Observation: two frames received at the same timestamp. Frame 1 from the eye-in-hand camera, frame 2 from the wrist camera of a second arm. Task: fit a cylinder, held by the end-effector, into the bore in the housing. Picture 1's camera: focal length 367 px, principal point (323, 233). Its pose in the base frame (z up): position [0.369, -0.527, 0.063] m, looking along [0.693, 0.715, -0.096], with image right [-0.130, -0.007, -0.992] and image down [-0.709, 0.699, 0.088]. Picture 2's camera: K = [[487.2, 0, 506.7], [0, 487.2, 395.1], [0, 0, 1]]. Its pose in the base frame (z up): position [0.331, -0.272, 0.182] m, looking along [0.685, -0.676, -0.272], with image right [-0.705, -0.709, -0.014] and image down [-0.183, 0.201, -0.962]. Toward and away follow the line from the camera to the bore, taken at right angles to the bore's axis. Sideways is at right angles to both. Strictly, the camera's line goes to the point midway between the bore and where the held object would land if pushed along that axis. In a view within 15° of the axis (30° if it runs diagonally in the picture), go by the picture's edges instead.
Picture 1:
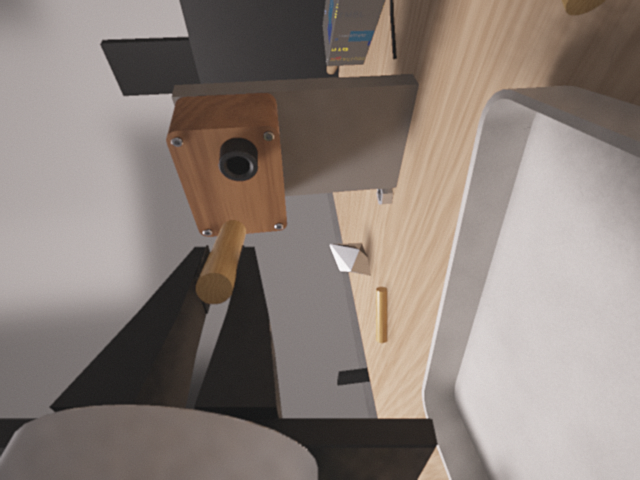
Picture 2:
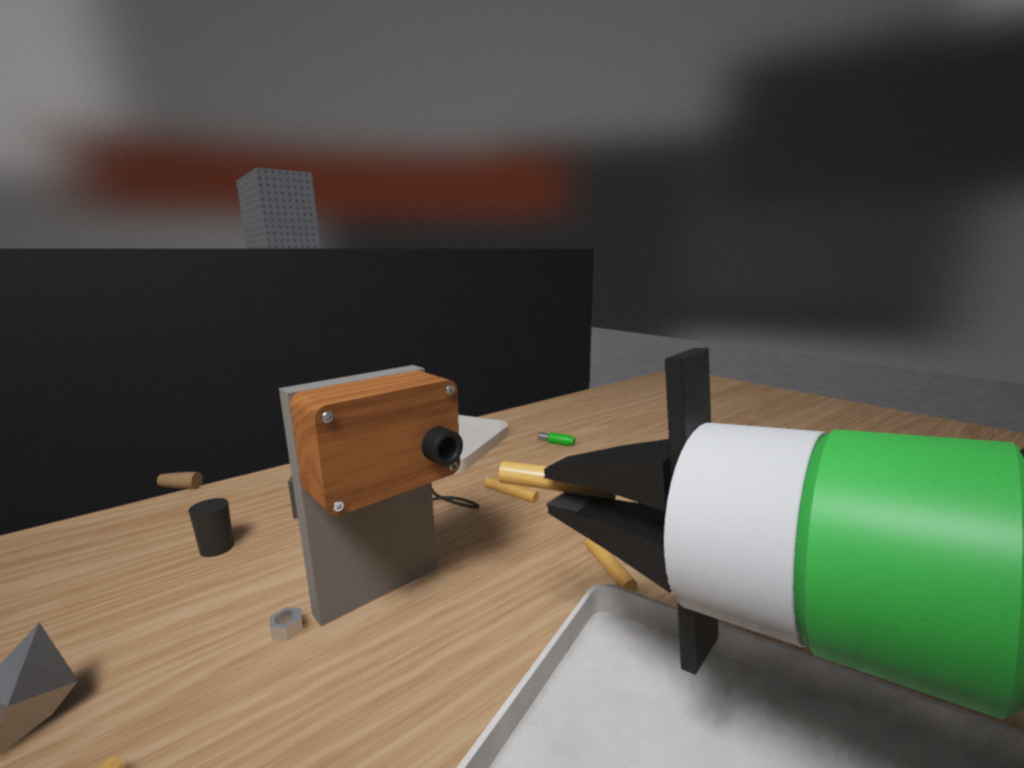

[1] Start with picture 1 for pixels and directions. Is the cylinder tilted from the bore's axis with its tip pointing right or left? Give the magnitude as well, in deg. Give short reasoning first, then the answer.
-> Tip at (233, 231)
50 mm back along its center line: (215, 285)
If it were straight, that would be at (229, 342)
The difference has a component of 14.7 px left
At about 3.29 px/mm, that's 14.7 / 3.29 = 4.5 mm
Its tail end leans asin(4.5 / 50) = 5° that way, so its tip points right
Answer: right, 5°

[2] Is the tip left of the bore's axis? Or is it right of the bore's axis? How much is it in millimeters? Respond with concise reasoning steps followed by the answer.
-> Tip at (233, 231), bore at (238, 167)
Gap along the axis ≈ 43.1 mm
Pushed straight in, it lands at (236, 167)
Its miss has a component of 2.4 px left
Scale that way ≈ 2.06 px/mm
Offset = 2.4 / 2.06 = 1.2 mm
Answer: left, 1.2 mm

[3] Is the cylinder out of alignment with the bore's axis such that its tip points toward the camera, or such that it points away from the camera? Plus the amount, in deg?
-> away, 29°
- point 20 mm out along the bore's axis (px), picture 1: (237, 194)
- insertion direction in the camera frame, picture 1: [-0.13, -0.75, 0.65]
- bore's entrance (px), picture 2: (448, 449)
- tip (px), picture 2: (502, 472)
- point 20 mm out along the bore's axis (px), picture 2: (472, 460)
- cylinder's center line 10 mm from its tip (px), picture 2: (523, 474)
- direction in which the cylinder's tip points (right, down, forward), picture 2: [-0.95, -0.08, 0.31]
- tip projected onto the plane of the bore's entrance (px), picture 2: (448, 446)

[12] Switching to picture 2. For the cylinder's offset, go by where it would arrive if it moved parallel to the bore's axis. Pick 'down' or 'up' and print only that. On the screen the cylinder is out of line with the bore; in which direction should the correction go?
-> down

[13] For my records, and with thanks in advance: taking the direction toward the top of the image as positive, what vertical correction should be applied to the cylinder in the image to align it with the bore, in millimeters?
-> -1.0 mm
